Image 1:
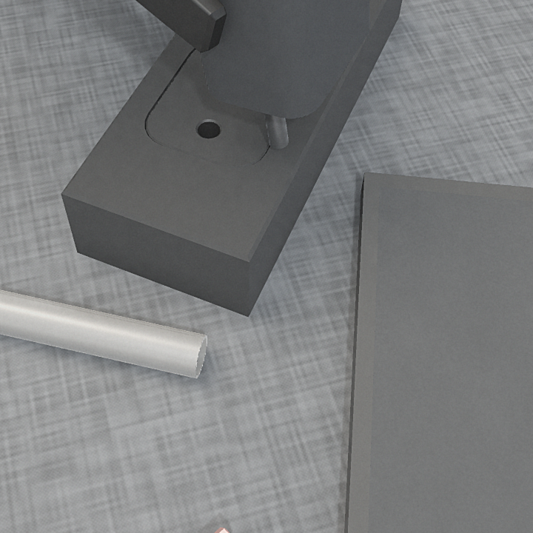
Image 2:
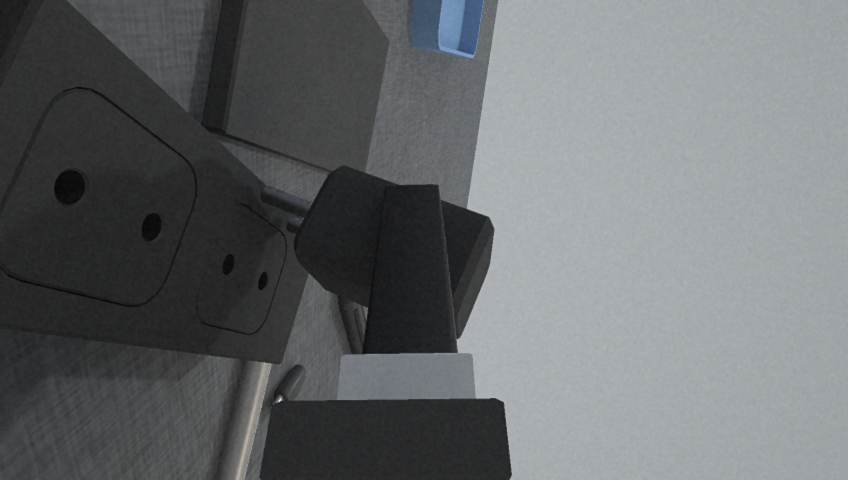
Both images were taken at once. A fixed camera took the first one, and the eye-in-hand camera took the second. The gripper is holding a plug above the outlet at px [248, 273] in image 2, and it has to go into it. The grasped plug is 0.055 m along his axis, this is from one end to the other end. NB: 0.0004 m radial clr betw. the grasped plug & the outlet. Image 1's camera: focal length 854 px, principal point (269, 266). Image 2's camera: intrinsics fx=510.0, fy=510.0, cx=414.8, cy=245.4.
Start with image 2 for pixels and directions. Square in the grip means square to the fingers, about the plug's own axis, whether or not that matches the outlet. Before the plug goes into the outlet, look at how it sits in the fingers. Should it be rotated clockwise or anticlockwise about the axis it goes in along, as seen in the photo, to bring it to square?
It should be rotated clockwise.
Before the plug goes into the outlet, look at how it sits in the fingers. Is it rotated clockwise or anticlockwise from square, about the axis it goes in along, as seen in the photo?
It's rotated anticlockwise from square.
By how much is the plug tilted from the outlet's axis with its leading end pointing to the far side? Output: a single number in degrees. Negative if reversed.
+1
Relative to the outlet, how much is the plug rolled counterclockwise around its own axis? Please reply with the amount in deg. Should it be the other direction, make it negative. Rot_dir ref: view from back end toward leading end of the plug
-5
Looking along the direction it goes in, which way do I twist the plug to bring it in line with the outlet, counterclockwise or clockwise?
Twist it 5° counterclockwise.
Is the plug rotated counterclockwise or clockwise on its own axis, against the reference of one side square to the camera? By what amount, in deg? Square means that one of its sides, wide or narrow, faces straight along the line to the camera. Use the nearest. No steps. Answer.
Clockwise, 15°
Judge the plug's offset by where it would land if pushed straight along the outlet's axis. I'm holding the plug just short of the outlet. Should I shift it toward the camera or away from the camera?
I should shift it toward the camera.
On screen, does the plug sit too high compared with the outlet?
Yes
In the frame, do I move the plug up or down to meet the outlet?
down
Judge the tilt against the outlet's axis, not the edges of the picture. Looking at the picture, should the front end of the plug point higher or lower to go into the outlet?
lower
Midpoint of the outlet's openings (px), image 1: (226, 101)
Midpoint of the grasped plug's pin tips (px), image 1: (298, 115)
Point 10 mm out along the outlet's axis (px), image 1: (225, 69)
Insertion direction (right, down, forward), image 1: [-0.03, 0.56, 0.83]
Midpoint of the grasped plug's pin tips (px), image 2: (278, 209)
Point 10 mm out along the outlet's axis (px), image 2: (283, 281)
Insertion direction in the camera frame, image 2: [-0.96, -0.20, 0.20]
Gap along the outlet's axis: 2.6 mm
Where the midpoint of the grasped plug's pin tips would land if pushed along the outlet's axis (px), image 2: (269, 207)
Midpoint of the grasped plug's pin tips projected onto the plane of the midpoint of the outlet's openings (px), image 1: (297, 123)
